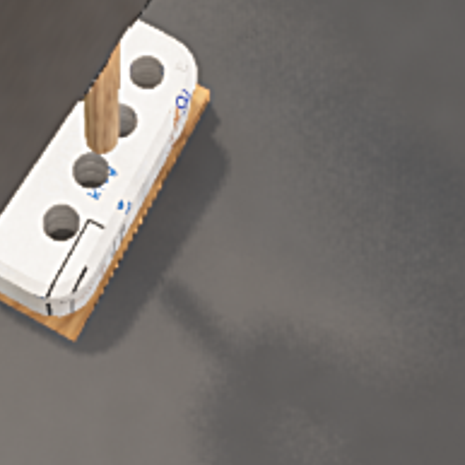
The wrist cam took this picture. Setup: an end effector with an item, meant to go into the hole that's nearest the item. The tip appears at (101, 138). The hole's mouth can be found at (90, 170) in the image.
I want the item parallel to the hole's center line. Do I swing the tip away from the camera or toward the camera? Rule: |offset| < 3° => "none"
none

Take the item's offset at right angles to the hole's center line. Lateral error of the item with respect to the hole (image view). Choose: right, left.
Right

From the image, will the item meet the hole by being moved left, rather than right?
Yes

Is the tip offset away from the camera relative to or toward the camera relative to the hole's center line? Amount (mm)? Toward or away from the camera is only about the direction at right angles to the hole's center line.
Toward, 1 mm

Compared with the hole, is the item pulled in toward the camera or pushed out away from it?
Pulled in

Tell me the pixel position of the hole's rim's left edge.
(71, 170)

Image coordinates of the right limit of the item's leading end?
(118, 138)

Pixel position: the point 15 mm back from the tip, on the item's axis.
(101, 105)

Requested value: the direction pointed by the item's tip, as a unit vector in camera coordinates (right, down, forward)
[-0.03, 0.41, 0.91]

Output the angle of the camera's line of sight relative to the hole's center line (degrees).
16°

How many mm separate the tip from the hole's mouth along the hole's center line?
22 mm

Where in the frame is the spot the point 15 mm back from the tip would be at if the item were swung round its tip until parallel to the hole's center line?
(103, 106)

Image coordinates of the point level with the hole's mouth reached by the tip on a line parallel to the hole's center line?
(100, 175)
